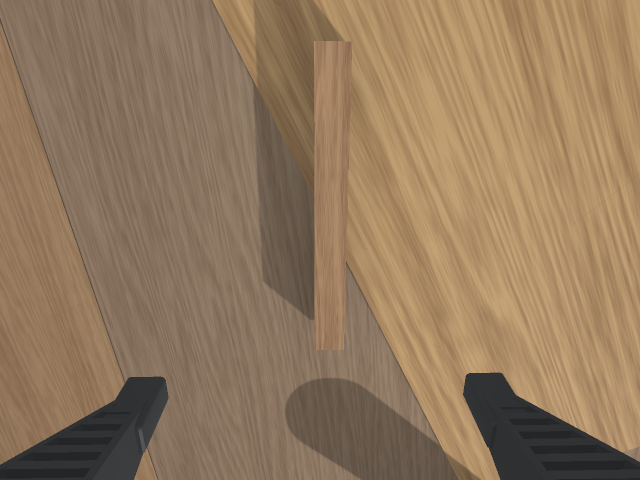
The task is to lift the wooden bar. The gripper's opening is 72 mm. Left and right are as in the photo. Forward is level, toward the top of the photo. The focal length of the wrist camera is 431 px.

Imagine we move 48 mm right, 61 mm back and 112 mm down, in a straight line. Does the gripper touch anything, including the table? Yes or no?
No

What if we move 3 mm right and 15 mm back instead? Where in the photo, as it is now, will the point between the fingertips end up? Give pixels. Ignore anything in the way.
(329, 434)

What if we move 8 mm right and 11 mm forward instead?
(351, 347)
